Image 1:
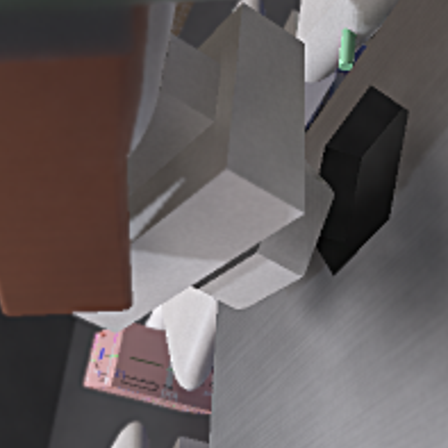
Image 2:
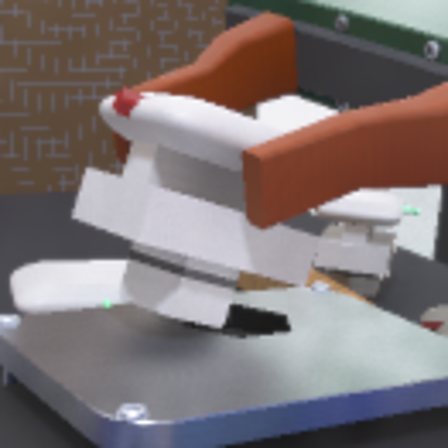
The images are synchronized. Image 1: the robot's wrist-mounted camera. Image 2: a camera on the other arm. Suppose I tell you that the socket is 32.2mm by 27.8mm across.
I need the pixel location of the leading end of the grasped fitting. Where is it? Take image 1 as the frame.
(275, 232)

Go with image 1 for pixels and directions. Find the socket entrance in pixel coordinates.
(352, 177)

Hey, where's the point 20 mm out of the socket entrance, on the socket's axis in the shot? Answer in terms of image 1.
(235, 143)

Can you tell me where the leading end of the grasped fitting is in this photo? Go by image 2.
(169, 309)

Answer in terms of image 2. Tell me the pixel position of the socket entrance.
(236, 319)

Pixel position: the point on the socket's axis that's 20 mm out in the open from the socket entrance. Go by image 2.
(242, 245)

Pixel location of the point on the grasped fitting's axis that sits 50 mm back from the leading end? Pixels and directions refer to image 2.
(228, 120)

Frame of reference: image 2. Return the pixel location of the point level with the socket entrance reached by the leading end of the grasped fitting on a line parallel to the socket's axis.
(168, 326)

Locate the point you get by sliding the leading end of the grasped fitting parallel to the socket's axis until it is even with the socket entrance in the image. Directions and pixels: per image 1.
(297, 238)

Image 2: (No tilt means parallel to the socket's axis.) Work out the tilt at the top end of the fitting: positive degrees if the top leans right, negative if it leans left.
+13°

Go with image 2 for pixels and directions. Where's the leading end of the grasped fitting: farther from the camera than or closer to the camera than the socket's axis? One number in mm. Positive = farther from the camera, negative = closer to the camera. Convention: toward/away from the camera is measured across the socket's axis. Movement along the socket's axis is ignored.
-10

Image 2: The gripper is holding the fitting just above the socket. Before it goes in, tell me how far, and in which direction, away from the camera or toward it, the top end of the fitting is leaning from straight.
10 degrees, away from the camera

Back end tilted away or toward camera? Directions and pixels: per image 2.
away

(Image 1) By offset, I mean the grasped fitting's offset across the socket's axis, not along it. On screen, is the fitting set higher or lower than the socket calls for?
lower

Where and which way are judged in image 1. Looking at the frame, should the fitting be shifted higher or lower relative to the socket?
Higher

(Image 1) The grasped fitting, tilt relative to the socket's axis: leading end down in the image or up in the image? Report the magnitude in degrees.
Down, 12°

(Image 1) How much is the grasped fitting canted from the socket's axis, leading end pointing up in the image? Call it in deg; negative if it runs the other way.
-12
